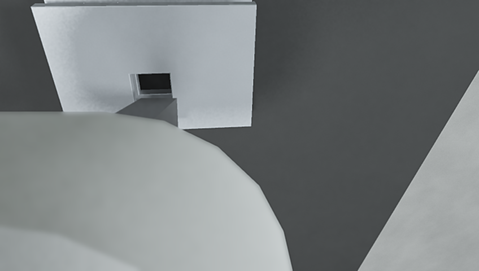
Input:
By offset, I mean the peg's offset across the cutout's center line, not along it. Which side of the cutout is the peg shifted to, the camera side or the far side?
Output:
The far side, 4.0 mm.

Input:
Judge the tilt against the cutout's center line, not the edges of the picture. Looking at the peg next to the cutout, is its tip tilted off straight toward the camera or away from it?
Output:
Its tip is tilted off away from the camera.

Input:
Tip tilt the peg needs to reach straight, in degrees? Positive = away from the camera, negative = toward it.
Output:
-18°

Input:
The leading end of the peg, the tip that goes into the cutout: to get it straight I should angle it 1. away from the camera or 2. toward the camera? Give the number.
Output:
2

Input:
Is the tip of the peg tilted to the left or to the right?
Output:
The tip is tilted to the right.

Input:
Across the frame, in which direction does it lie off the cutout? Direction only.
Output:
right

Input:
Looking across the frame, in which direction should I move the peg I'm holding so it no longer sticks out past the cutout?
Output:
To the left.

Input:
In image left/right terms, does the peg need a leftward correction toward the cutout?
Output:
Yes
